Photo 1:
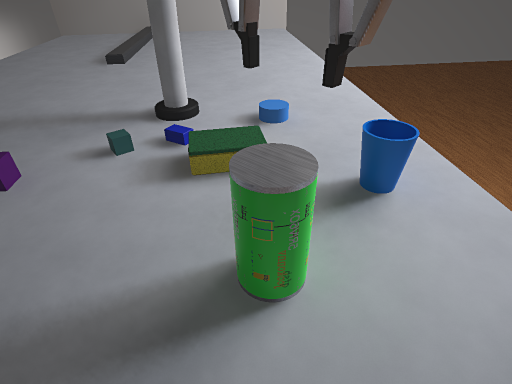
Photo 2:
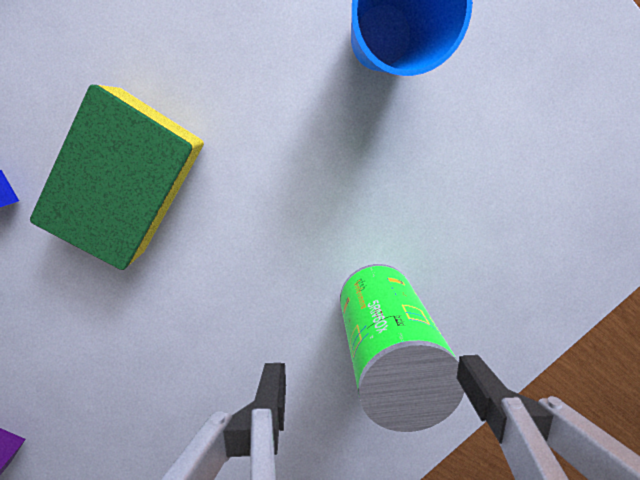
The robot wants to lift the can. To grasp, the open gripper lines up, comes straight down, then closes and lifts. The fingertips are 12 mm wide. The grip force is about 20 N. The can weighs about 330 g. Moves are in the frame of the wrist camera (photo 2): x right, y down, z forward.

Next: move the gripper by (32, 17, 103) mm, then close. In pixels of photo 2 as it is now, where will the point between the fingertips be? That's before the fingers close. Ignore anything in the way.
(396, 343)

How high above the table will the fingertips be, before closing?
79 mm

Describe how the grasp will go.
It's held firmly, and lifts cleanly.

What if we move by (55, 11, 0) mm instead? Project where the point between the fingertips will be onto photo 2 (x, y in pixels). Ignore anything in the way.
(496, 395)

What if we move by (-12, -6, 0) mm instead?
(344, 357)
